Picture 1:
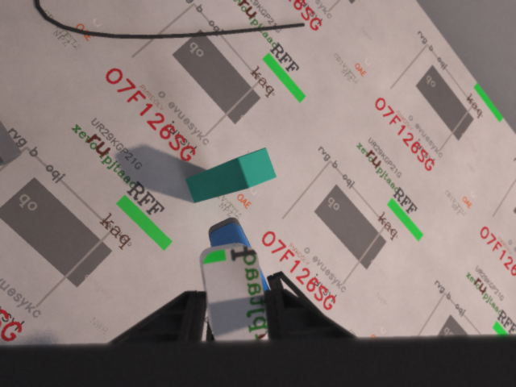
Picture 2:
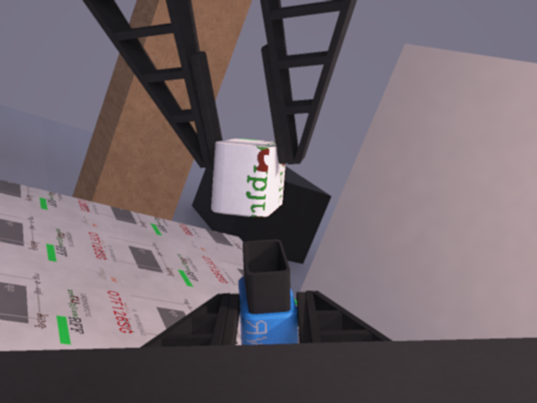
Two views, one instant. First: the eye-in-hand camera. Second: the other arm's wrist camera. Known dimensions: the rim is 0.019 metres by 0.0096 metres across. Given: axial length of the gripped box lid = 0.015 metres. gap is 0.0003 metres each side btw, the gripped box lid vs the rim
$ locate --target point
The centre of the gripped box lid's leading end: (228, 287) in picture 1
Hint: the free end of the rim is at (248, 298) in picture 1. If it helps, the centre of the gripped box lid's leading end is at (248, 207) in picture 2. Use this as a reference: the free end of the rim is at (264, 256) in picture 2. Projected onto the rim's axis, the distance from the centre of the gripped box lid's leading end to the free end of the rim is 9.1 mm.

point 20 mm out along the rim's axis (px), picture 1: (257, 325)
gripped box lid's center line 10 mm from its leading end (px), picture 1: (233, 292)
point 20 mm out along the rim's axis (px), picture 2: (262, 173)
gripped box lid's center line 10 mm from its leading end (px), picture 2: (251, 165)
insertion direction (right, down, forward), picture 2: [0.03, 0.95, 0.33]
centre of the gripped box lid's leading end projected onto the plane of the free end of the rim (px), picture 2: (249, 242)
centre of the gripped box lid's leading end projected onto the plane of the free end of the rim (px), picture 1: (226, 276)
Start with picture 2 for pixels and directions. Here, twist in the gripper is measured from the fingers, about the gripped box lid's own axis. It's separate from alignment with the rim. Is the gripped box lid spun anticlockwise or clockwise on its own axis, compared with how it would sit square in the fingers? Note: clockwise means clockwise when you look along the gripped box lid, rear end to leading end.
anticlockwise
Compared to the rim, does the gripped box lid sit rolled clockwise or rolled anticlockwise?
clockwise
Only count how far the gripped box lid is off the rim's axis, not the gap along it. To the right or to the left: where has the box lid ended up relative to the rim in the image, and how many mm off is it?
To the left, 3.5 mm
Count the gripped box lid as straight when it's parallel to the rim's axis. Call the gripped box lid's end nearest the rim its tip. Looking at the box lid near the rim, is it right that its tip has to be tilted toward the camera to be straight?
No
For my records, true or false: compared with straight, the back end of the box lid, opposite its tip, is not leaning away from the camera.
False
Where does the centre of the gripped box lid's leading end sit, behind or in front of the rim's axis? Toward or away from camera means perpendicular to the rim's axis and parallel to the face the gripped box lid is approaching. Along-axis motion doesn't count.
behind
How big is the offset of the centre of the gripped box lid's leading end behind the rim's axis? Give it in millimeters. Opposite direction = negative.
+8.5
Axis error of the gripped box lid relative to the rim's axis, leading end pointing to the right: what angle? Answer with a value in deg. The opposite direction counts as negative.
-6.3
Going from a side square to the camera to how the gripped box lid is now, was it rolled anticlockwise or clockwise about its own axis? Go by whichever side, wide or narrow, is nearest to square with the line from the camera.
clockwise
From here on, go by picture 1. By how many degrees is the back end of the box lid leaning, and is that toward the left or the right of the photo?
5.1°, toward the right.
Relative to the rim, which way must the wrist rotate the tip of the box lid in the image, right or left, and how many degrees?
Right, 5.1 degrees
